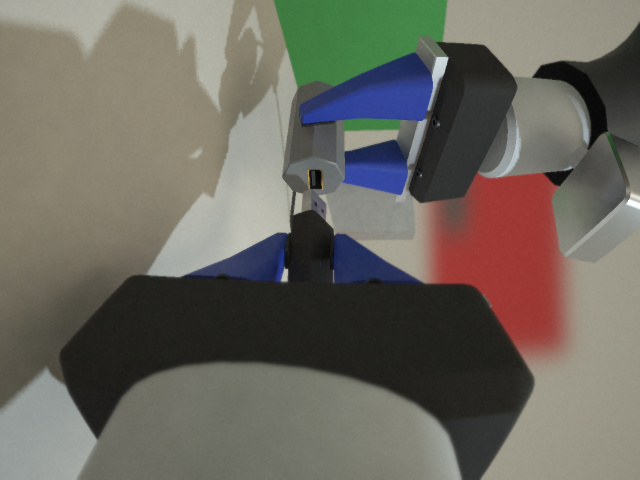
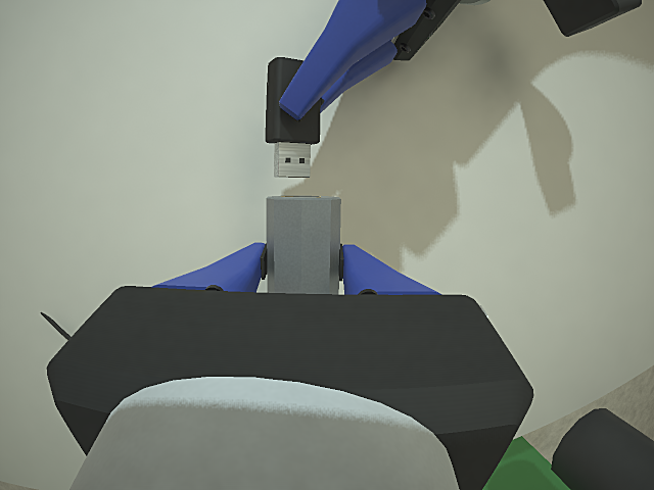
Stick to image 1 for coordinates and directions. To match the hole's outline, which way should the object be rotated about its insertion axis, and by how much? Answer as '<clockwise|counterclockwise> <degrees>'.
clockwise 29

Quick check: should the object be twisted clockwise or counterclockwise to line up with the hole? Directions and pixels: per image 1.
clockwise

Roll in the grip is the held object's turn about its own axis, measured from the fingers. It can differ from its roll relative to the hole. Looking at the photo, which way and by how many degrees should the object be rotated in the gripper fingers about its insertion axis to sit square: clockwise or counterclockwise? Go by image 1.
clockwise, 29°

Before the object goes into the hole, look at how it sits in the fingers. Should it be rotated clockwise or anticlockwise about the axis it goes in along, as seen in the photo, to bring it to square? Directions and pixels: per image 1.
It should be rotated clockwise.

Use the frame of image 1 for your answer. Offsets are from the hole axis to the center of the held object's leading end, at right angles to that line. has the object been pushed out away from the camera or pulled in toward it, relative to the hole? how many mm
pushed out away from the camera, 3 mm

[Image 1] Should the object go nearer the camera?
Yes

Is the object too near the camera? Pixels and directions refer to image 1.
No
